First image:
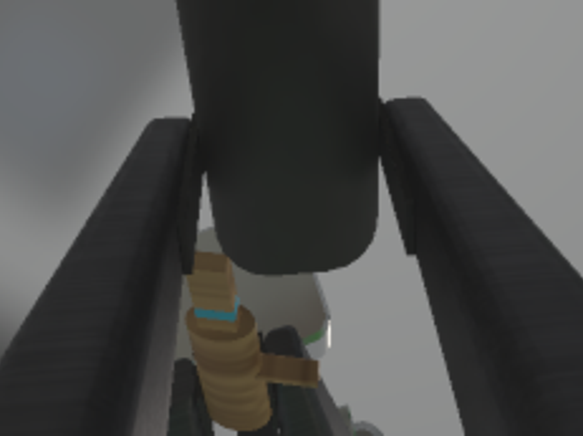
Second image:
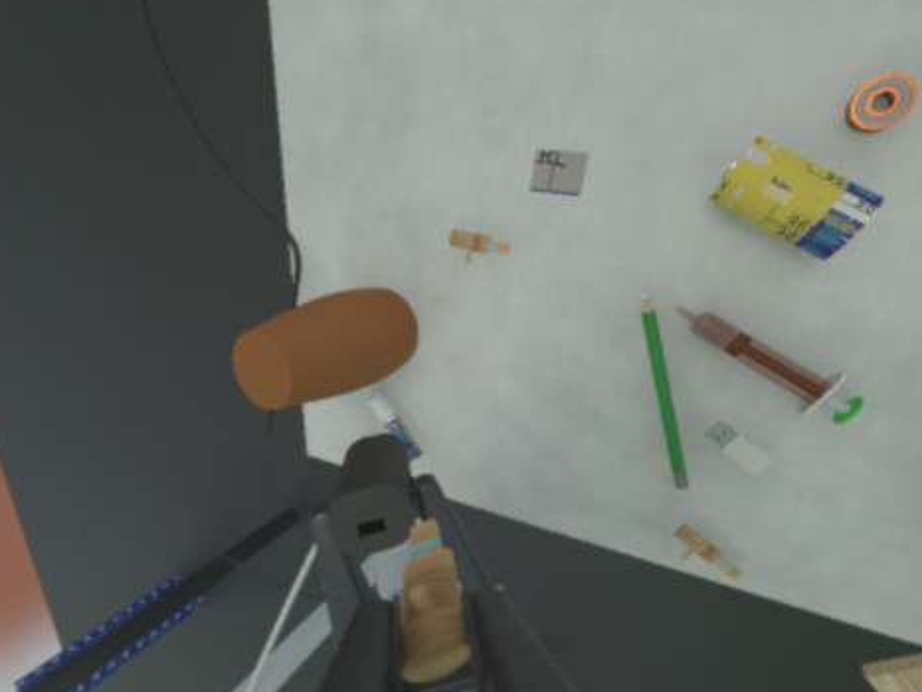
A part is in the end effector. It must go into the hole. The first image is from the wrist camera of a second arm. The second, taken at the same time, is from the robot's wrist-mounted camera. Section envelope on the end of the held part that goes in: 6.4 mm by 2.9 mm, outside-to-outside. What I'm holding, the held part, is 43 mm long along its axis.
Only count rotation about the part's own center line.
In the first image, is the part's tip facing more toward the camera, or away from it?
Toward
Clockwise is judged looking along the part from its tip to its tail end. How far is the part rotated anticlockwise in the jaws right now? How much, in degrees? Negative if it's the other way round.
-21.4
